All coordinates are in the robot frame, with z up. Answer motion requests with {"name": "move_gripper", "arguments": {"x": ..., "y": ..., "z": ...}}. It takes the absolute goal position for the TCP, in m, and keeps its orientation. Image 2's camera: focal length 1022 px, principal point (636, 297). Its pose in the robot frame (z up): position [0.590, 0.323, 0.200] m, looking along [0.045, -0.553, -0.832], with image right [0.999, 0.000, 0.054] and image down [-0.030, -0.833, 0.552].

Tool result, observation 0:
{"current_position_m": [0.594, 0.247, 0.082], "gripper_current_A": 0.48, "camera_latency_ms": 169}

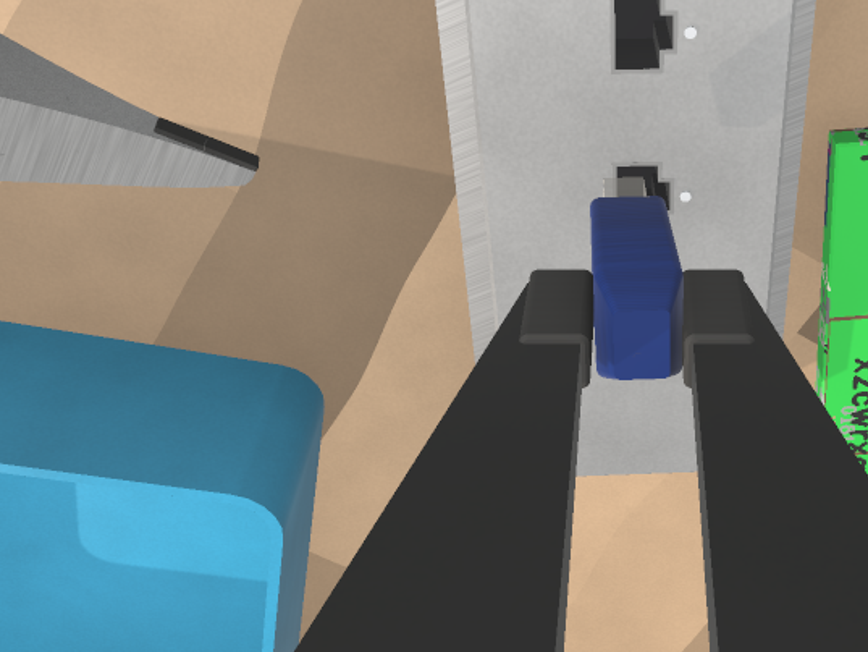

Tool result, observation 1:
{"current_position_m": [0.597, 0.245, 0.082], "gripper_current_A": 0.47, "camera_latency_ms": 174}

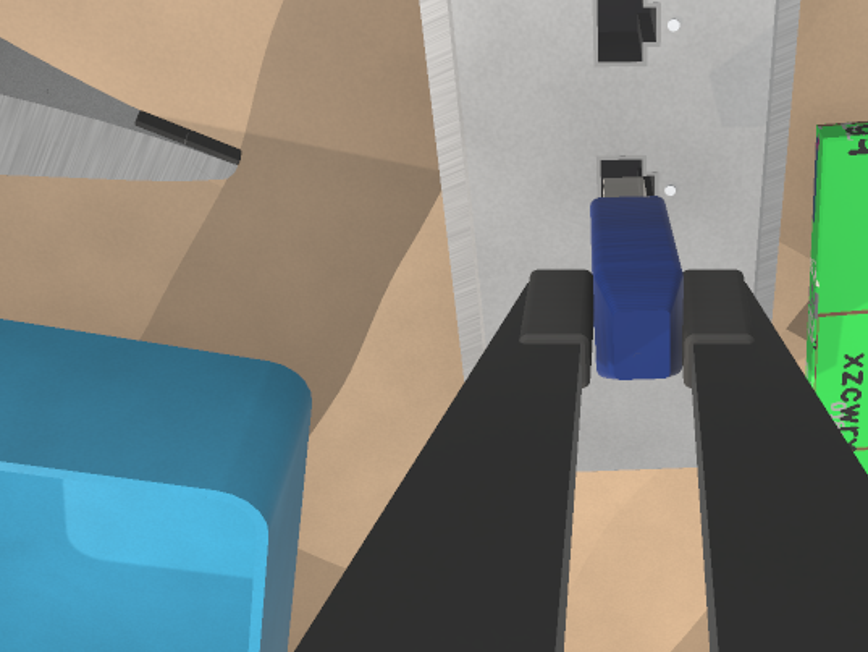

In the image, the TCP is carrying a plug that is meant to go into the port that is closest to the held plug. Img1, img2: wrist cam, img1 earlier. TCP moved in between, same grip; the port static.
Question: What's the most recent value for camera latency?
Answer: 174 ms
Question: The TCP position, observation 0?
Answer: [0.594, 0.247, 0.082]
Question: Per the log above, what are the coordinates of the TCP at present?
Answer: [0.597, 0.245, 0.082]
